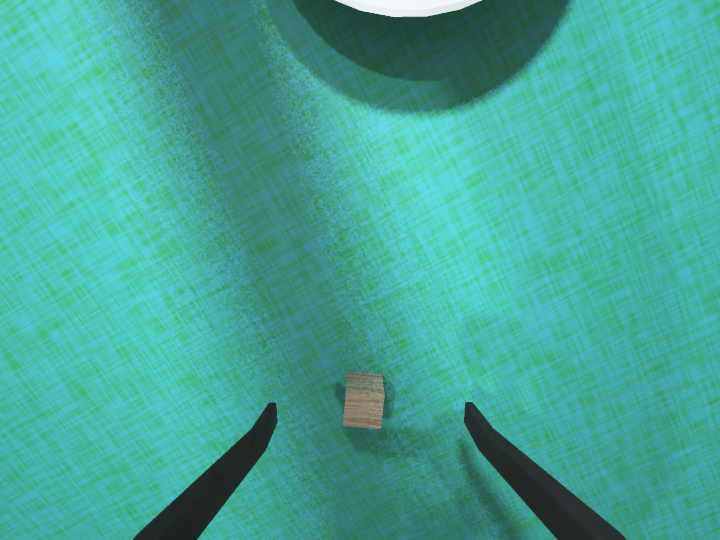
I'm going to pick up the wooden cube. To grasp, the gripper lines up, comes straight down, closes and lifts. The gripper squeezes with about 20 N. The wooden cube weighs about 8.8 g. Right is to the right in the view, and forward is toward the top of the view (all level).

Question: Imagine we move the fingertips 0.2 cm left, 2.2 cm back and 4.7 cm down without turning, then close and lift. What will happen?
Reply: It's held firmly, and lifts cleanly.
